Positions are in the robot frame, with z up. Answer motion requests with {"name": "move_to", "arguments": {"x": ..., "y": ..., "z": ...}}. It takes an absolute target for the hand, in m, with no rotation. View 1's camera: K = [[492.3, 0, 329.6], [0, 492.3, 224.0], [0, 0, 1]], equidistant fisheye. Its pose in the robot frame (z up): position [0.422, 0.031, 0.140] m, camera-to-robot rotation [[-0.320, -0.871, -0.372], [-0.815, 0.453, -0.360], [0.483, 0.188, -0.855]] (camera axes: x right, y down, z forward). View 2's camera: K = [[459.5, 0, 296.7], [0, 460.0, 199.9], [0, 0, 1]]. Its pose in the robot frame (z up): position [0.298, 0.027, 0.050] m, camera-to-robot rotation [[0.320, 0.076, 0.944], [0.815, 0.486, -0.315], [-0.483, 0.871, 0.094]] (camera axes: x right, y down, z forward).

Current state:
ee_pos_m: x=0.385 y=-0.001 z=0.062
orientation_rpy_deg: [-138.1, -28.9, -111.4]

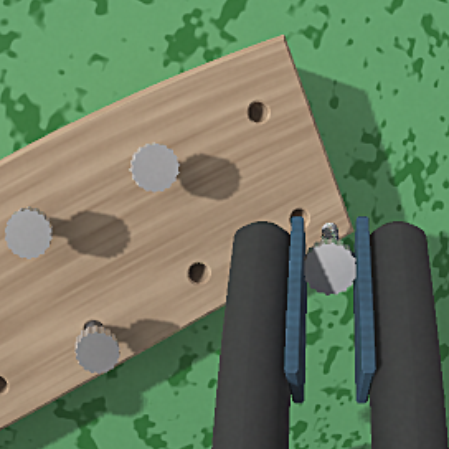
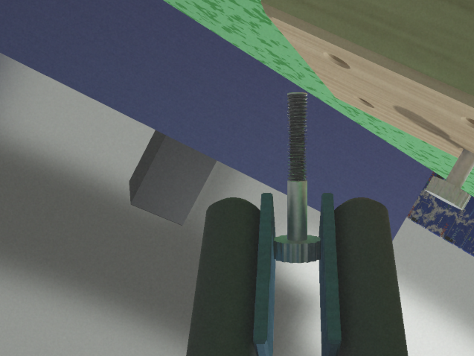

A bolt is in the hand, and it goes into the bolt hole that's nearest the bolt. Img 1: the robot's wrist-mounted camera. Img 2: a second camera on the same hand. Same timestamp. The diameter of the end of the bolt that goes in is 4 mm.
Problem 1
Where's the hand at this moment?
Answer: x=0.385 y=-0.001 z=0.062
